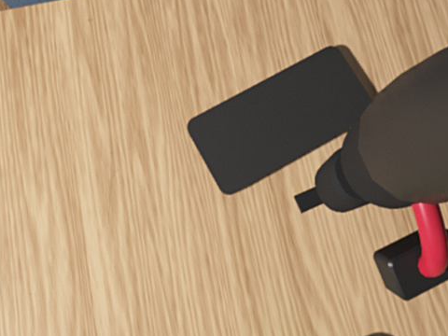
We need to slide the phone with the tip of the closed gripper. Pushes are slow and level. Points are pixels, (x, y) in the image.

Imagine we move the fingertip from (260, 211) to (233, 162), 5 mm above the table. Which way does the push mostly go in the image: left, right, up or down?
up

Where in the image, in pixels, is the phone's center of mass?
(281, 118)

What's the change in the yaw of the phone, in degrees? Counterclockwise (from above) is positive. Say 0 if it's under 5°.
-15
